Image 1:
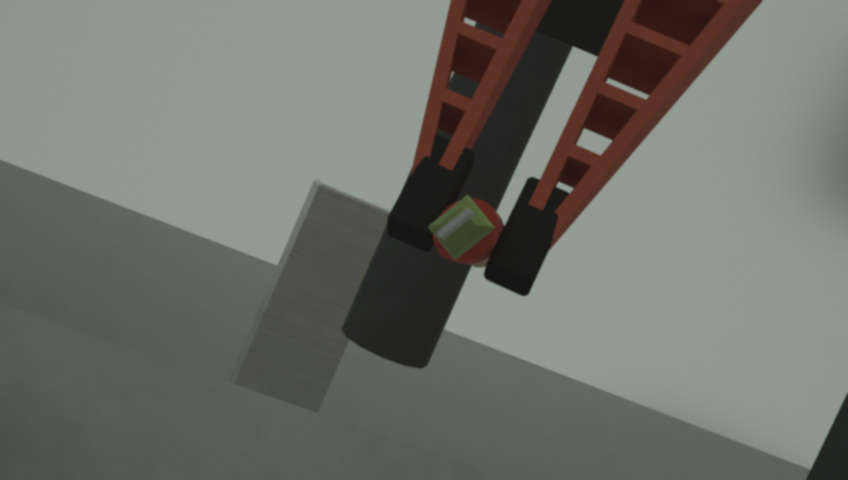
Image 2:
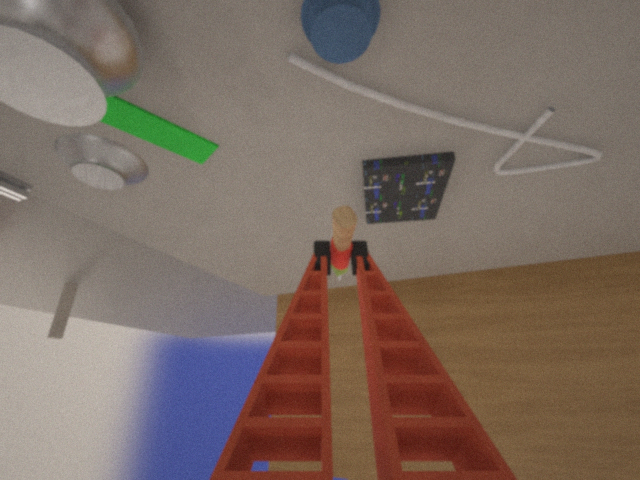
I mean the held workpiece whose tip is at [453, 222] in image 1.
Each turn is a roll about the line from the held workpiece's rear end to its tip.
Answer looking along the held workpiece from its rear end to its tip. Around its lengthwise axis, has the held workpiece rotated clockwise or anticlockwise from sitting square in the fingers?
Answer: anticlockwise
